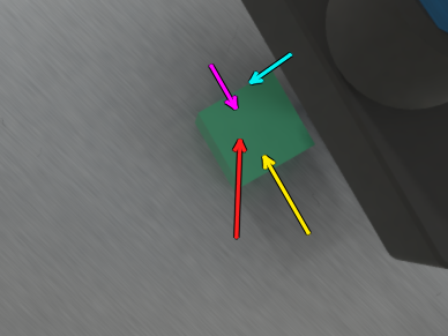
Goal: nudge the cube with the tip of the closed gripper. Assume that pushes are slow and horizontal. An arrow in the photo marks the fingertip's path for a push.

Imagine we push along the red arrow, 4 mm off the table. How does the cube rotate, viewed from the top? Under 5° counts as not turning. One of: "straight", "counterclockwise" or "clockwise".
clockwise
